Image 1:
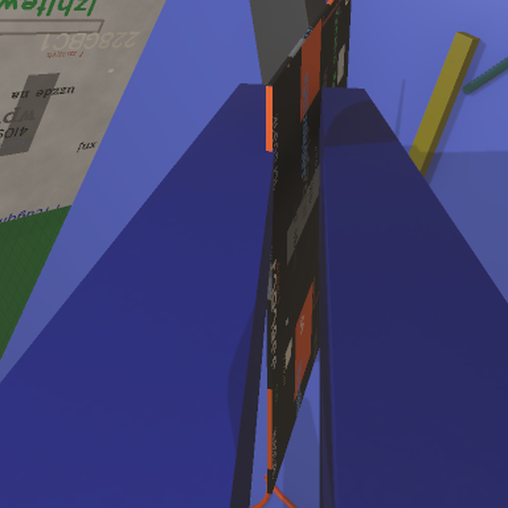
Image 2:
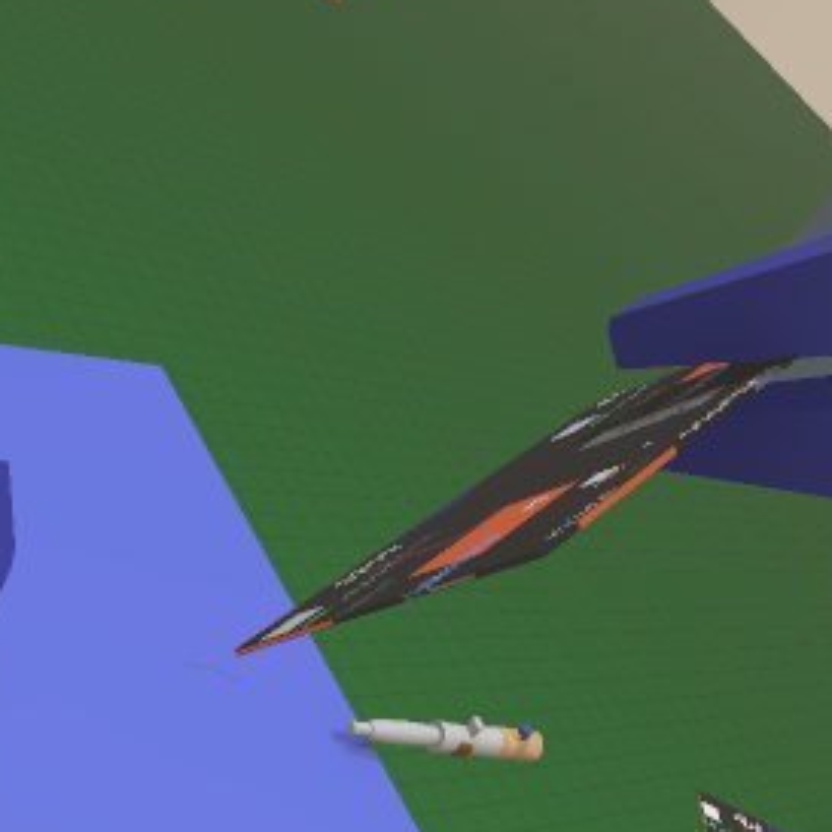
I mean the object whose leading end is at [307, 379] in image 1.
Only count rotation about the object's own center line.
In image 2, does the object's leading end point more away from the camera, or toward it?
toward
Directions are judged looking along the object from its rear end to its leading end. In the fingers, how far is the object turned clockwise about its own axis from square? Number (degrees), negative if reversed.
14
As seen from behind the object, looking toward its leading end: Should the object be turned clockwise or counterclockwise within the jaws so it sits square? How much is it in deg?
counterclockwise, 14 degrees
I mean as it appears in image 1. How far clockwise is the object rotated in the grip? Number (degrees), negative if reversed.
14
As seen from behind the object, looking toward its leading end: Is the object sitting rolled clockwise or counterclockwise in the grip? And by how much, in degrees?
clockwise, 14 degrees
